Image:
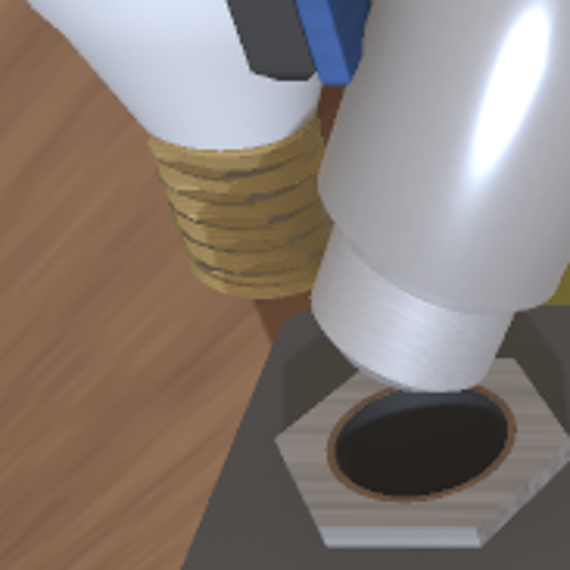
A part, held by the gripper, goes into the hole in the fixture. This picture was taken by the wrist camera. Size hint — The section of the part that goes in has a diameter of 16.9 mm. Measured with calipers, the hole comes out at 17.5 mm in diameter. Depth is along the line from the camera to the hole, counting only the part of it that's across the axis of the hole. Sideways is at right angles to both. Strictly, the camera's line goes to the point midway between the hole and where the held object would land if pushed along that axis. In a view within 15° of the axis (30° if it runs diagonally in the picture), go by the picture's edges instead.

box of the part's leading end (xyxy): [332, 307, 456, 392]
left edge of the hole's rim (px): (335, 459)
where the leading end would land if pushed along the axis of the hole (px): (423, 439)
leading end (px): (395, 349)
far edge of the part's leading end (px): (386, 310)
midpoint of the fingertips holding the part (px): (515, 34)
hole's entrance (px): (422, 438)
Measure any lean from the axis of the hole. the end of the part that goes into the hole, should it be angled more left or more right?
right
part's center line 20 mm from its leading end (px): (466, 170)
